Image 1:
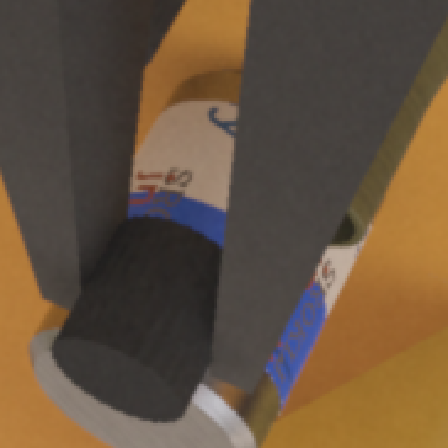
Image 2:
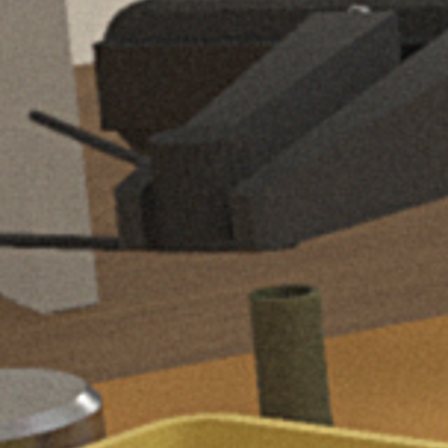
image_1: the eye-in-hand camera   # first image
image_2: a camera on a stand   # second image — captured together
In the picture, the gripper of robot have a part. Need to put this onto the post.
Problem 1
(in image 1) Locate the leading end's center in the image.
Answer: (182, 260)

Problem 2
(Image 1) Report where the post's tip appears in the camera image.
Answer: (315, 216)

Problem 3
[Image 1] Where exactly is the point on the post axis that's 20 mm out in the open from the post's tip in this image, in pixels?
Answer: (234, 373)

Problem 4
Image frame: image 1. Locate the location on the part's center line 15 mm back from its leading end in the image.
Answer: (119, 377)

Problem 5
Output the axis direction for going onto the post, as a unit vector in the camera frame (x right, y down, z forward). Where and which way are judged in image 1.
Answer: [0.45, -0.81, 0.37]

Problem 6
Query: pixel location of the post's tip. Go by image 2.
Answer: (283, 292)

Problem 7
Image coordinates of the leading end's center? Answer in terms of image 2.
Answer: (208, 233)

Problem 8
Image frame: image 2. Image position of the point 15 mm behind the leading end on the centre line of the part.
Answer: (198, 137)

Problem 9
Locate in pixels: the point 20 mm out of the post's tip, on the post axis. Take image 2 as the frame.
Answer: (271, 164)

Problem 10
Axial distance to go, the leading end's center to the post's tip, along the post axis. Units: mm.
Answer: 9.8 mm

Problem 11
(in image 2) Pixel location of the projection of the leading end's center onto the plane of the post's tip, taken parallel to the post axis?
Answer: (214, 295)

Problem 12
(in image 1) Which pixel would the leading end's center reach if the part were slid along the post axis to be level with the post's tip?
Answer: (222, 187)

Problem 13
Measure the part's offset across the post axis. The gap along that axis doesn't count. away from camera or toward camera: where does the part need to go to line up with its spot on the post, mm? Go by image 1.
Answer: toward camera, 3.6 mm

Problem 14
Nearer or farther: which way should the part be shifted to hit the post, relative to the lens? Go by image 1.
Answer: Nearer

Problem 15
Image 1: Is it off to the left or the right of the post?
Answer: left

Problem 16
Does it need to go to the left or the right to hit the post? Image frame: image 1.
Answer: right

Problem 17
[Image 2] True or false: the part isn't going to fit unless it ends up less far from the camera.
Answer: True

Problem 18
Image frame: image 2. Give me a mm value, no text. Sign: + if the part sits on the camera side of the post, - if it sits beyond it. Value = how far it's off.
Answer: -2.3
